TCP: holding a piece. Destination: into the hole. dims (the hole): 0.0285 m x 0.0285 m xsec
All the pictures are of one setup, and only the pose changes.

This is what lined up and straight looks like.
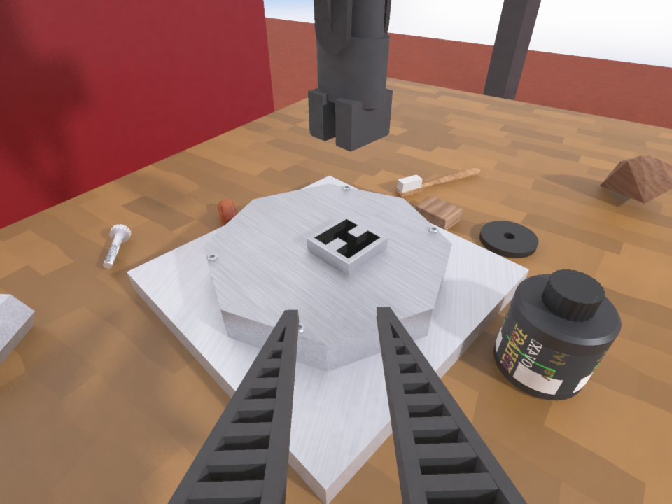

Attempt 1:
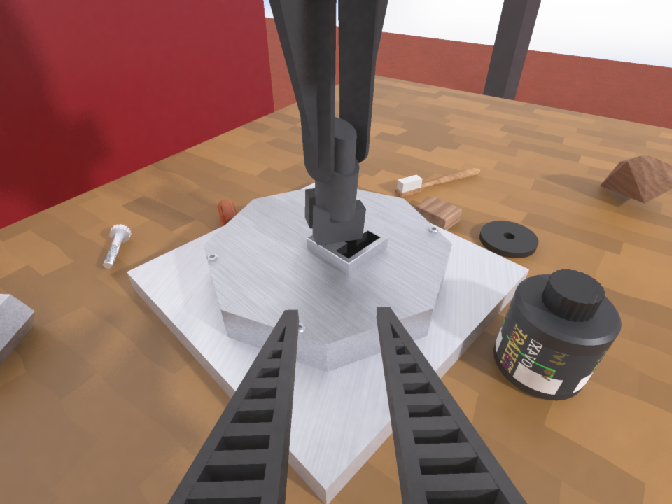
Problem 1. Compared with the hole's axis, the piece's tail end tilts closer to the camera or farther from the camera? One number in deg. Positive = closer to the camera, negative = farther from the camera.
0.4

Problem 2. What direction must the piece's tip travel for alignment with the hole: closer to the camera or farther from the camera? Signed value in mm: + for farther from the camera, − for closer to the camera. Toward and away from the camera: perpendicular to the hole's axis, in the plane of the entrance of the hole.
-6.9

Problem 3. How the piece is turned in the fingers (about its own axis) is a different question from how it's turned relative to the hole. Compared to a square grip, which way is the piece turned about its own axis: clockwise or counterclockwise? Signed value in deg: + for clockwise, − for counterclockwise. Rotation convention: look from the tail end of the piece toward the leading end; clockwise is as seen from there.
31.8

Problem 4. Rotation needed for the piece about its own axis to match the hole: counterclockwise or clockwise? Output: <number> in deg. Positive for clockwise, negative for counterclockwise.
-27.6

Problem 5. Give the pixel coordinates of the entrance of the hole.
x=347, y=237

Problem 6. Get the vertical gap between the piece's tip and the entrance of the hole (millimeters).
1.1 mm

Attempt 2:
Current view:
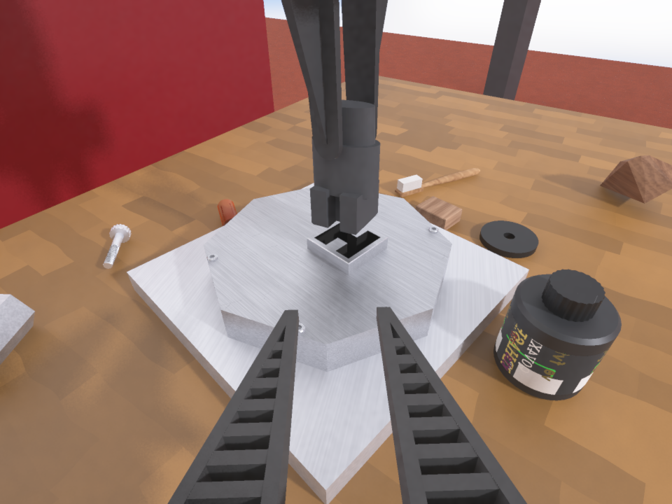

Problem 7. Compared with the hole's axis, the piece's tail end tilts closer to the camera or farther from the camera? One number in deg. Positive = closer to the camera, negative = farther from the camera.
-6.2

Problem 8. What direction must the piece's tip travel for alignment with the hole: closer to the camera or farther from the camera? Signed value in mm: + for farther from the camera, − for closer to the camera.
1.6

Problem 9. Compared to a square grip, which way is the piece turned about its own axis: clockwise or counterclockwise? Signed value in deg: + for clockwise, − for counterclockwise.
-15.9

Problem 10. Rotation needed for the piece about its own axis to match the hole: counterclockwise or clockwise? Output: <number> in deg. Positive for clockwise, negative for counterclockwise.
15.8

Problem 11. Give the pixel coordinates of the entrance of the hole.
x=347, y=237

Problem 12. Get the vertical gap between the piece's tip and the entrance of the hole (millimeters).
14.0 mm

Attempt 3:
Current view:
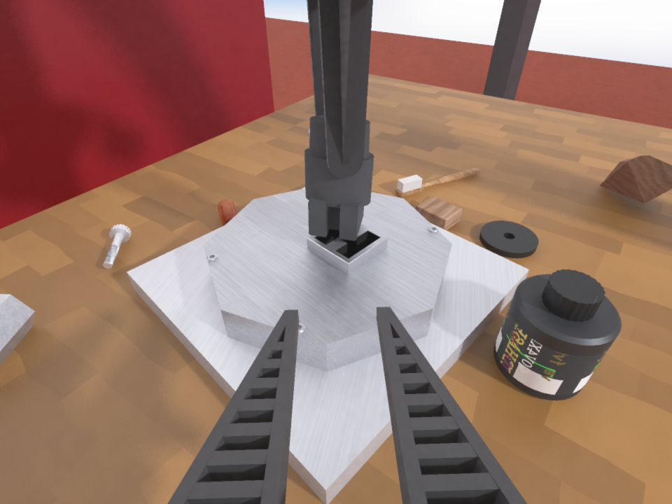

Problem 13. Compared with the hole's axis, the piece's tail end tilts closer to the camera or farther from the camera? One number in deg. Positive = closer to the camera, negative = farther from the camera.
-3.7

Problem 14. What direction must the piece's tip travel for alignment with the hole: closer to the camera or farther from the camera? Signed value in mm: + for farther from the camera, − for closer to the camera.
-6.2

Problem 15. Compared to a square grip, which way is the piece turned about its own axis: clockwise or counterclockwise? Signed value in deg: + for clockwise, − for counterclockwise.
24.3

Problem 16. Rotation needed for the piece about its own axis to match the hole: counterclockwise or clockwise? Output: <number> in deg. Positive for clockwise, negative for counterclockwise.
33.1

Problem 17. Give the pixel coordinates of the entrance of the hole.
x=347, y=237

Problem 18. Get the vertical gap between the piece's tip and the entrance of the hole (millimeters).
3.7 mm

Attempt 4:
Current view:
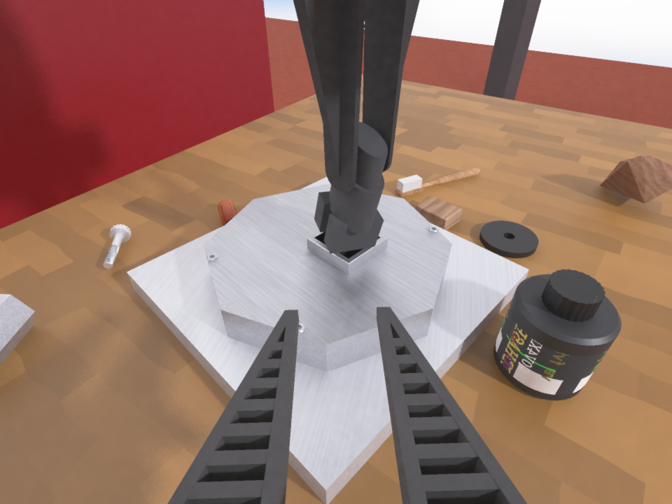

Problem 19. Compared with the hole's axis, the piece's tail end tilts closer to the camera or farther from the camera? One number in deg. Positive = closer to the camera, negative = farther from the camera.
7.9

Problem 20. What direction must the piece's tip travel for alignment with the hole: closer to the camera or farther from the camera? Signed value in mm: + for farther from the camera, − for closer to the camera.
2.2

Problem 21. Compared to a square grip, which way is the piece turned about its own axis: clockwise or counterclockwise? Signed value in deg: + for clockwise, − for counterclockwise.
24.5

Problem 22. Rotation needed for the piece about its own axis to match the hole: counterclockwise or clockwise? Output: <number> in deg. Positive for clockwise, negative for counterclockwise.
-24.4

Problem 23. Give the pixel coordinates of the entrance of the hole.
x=347, y=237

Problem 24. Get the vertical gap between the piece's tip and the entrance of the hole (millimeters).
4.1 mm

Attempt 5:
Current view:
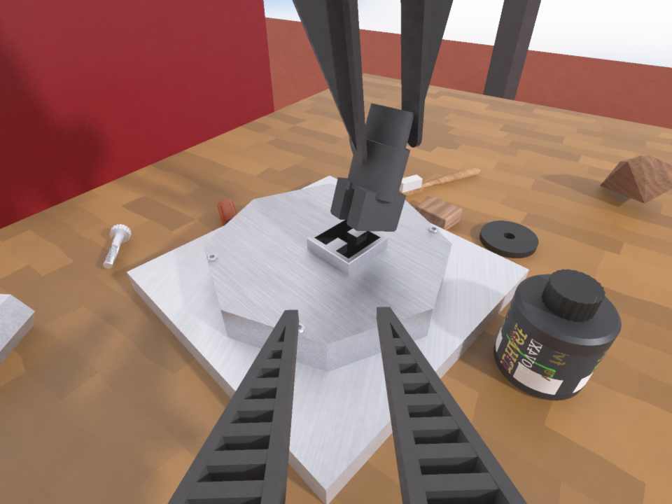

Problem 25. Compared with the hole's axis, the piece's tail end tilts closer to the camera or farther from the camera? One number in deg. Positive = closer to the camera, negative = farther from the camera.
-18.6

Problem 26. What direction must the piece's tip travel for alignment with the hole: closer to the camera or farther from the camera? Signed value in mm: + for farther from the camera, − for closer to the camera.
1.4

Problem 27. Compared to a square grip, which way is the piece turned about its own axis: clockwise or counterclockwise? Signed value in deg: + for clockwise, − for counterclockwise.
-15.3

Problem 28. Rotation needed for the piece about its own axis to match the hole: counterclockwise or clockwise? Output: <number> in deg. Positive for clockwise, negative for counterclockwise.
-15.4

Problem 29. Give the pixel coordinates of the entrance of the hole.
x=347, y=237

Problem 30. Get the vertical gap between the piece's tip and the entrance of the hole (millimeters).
12.0 mm

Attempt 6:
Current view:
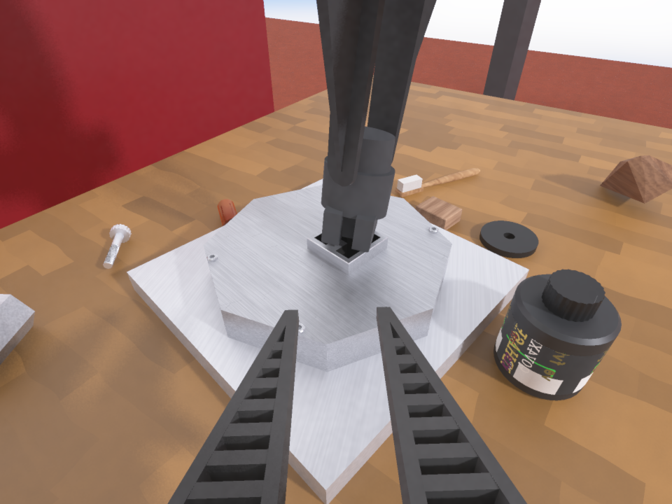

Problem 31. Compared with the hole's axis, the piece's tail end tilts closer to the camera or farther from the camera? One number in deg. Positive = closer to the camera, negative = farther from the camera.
0.9

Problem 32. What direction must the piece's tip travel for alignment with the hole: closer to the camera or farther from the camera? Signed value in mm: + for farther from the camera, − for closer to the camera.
-1.5

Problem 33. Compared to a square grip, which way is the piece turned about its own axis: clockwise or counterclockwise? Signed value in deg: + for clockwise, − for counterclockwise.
-30.6

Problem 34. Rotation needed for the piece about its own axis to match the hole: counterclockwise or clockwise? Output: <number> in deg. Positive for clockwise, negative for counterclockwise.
30.6

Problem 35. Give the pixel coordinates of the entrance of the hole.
x=347, y=237

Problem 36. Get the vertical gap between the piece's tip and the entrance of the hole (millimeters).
1.5 mm

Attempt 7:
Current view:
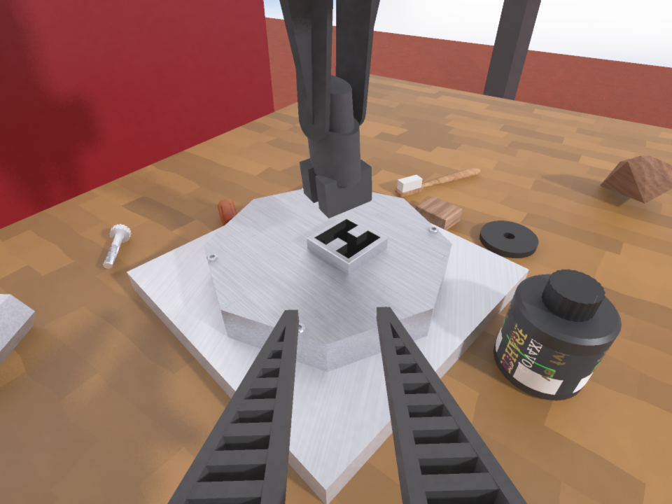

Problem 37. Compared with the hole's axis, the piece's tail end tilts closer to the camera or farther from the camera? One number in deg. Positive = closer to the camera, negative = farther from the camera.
4.0

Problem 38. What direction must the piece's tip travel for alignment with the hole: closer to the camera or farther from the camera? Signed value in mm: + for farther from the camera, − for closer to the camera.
-3.1

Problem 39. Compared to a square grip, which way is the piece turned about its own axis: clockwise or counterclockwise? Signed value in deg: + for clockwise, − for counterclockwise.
14.9

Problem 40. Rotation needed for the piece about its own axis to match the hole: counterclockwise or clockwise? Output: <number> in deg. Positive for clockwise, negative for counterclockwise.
-14.9

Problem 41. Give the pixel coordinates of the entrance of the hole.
x=347, y=237

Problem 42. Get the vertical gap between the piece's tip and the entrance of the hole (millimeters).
25.3 mm
